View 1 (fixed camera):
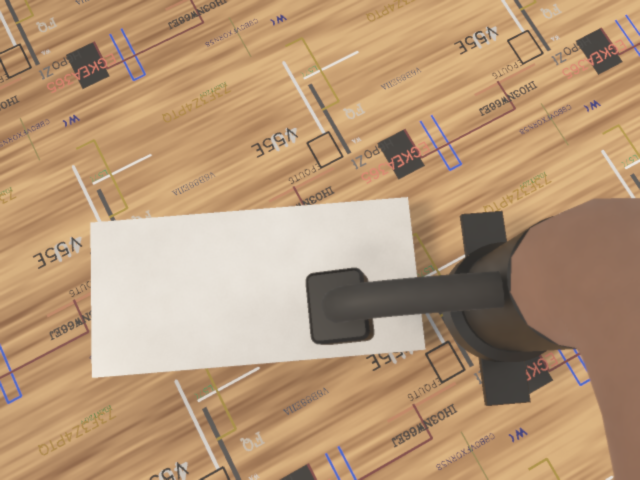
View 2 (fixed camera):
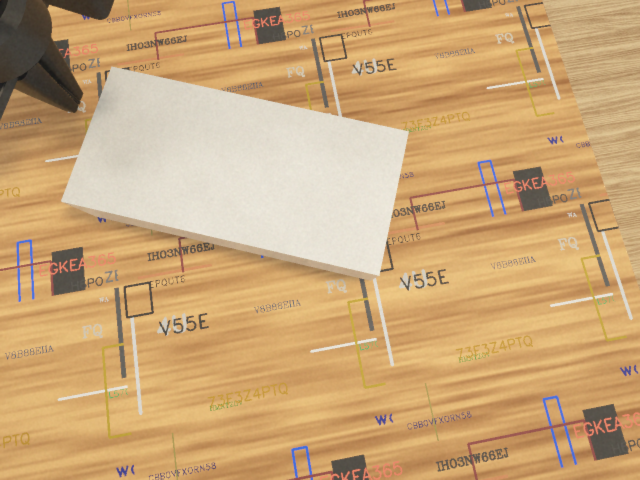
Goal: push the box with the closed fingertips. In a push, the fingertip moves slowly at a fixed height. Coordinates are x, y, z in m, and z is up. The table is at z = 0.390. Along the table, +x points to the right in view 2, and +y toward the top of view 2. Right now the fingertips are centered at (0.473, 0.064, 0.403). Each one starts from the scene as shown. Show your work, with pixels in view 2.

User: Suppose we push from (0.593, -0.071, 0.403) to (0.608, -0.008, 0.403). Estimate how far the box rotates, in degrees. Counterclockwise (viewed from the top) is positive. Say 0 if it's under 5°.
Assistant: Center of mass: (244, 176)
Path: (244, 303) to (271, 205)
Looking along the push, its line passes 0.021 m right of the center of mass.
Pushing on the right turns it counterclockwise.
Answer: 16

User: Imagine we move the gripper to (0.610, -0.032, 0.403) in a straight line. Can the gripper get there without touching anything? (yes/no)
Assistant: Path of the gripper's tip: (74, 101) to (272, 241)
Height above the table: 0.013 m to 0.013 m
After 0.027 m, a finger hits the box at (91, 122).
Answer: no

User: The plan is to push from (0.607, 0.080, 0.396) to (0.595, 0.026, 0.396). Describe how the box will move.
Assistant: Center of mass: (244, 176)
Path: (273, 88) to (253, 159)
The line of the push goes through the center of mass.
That leaves almost no lever to turn it.
Answer: It slides along with almost no turn.

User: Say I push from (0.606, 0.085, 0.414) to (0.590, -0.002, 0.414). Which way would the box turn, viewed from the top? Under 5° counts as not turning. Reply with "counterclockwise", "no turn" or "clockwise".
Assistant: Center of mass: (244, 176)
Path: (268, 65) to (239, 191)
Looking along the push, its line passes 0.001 m left of the center of mass.
That leaves almost no lever to turn it.
Answer: no turn

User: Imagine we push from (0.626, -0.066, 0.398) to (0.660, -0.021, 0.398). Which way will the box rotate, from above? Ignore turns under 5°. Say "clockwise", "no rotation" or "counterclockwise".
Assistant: Center of mass: (244, 176)
Path: (298, 296) to (350, 227)
Looking along the push, its line passes 0.074 m right of the center of mass.
Pushing on the right turns it counterclockwise.
Answer: counterclockwise
